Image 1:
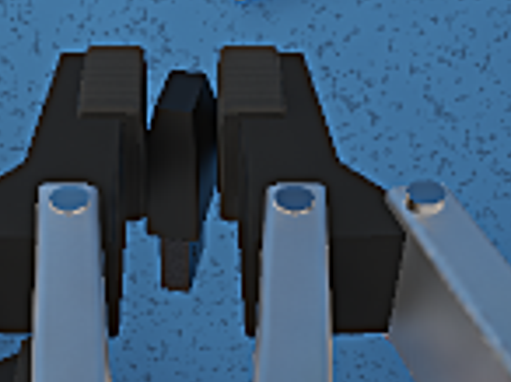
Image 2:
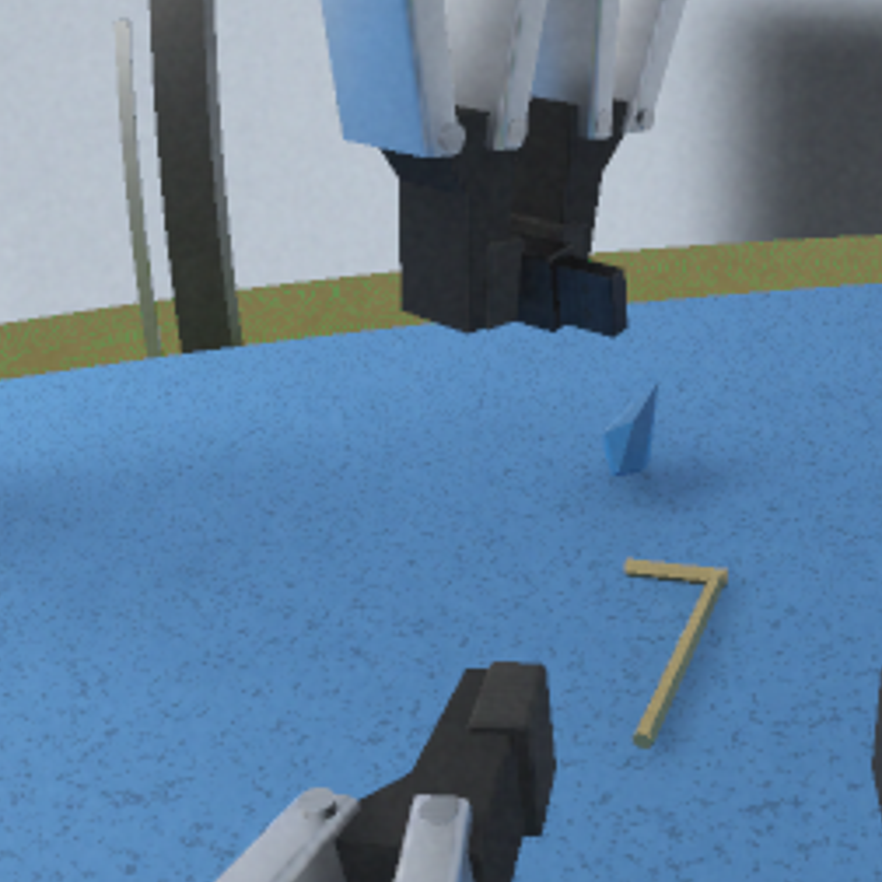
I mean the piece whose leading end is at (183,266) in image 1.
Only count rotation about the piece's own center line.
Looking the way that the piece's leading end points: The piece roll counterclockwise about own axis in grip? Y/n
No

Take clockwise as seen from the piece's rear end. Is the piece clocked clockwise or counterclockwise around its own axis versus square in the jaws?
Clockwise

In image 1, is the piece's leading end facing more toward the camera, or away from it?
Away
